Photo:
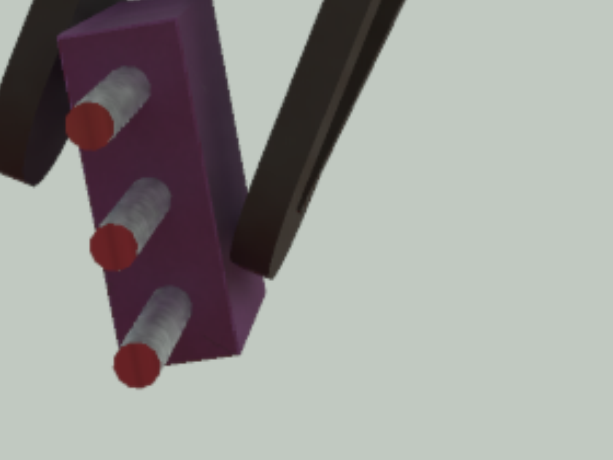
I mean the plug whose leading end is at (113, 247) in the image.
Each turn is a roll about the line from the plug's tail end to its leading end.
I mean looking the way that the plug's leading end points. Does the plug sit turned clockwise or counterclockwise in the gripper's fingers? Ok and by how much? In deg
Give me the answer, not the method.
clockwise, 29.3 deg
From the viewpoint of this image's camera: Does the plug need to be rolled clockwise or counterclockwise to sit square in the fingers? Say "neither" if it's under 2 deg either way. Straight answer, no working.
clockwise
